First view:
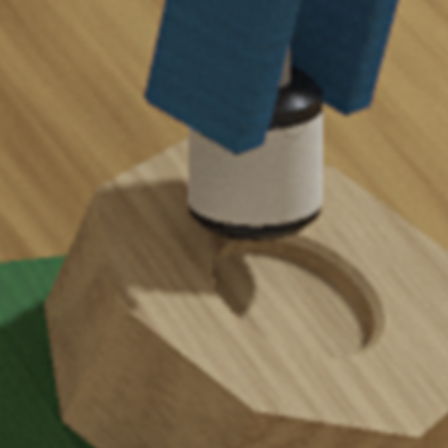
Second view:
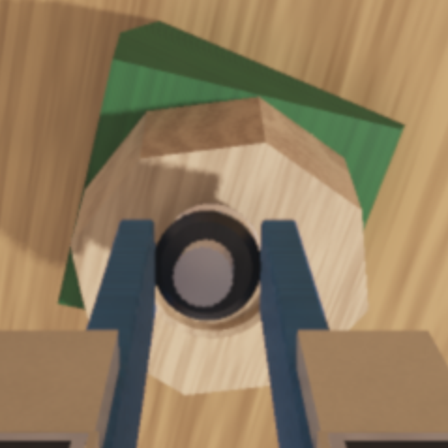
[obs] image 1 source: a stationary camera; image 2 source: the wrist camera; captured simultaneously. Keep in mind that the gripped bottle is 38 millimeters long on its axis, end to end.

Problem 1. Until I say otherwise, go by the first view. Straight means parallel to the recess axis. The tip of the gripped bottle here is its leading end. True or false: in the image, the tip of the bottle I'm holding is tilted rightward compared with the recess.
True

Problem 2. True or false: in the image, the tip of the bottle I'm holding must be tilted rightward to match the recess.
False

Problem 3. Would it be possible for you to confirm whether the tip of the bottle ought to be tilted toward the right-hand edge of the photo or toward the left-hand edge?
It ought to be tilted toward the left-hand edge.

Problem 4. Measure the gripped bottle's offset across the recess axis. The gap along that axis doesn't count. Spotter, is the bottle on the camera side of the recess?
No

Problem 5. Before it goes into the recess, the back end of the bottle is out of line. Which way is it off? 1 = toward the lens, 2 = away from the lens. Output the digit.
2

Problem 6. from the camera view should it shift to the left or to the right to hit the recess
to the right

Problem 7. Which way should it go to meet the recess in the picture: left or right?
Right
